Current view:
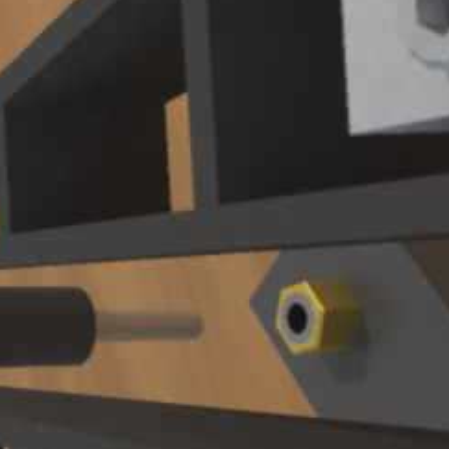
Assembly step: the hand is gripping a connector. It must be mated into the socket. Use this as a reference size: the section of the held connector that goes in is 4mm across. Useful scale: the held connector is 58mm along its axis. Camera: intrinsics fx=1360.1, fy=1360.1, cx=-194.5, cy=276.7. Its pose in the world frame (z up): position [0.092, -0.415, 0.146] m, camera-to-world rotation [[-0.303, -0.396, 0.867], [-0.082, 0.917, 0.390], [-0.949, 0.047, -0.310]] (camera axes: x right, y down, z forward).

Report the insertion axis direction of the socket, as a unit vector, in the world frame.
[0.00, 0.00, -1.00]
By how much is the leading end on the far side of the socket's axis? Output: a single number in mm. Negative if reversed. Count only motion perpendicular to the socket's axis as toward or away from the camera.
0.0
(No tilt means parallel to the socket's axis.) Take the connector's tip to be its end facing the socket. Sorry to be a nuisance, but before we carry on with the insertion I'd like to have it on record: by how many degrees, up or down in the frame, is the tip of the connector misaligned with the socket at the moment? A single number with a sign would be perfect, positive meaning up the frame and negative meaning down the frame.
-2.9°
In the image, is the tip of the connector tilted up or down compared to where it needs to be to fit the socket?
down
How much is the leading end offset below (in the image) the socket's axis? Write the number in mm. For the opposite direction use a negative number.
0.0
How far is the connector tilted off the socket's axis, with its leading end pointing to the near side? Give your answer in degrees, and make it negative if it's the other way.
-0.4
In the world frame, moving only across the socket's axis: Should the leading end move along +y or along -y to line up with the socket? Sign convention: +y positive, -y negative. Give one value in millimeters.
0.0
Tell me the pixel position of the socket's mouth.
[297, 318]
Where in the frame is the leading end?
[197, 325]
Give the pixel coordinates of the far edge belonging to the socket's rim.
[287, 319]
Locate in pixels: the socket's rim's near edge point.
[307, 317]
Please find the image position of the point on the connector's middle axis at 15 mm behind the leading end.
[96, 326]
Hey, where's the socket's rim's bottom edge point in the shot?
[298, 334]
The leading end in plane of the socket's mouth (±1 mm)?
no
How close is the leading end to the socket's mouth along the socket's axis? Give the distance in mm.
15.6 mm
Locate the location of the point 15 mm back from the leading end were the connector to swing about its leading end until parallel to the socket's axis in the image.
[96, 332]
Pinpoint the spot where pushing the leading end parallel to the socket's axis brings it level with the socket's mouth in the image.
[297, 318]
